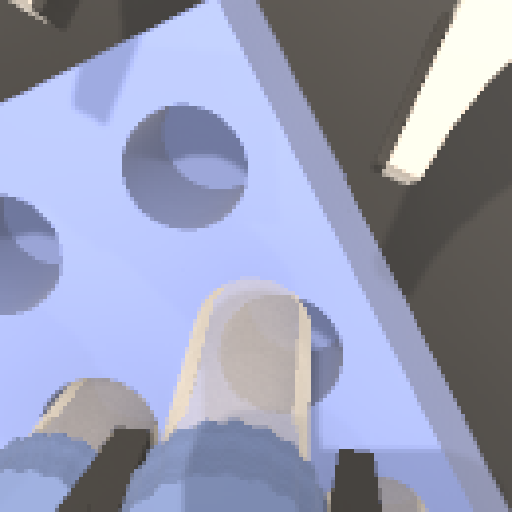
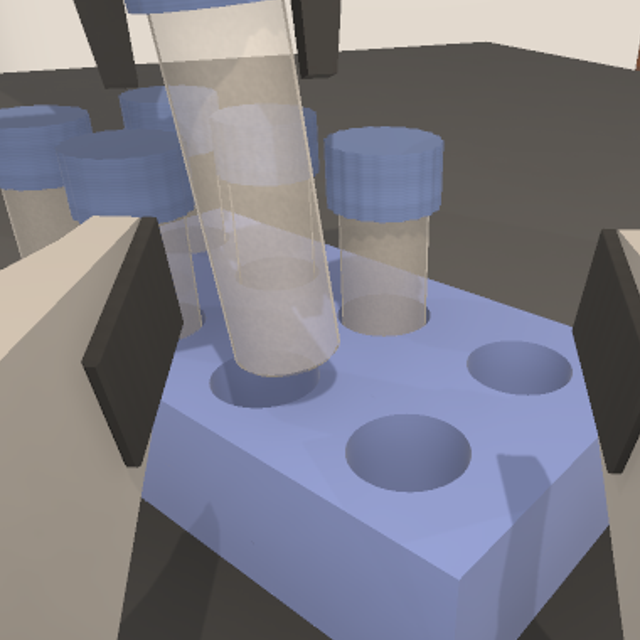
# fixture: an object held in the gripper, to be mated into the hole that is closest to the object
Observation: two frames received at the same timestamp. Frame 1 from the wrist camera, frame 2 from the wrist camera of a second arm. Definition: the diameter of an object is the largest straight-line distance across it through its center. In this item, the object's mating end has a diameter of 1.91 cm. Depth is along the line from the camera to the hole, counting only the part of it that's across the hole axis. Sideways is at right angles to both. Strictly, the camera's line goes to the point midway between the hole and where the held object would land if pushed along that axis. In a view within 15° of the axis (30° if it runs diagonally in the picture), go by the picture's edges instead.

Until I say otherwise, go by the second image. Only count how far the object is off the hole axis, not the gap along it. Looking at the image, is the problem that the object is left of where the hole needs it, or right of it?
It's right of it.
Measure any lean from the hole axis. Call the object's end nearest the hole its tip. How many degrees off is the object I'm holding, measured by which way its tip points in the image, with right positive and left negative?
6°
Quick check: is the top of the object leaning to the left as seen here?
Yes.
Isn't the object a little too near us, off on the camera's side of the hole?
Yes
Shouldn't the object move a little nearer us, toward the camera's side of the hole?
No
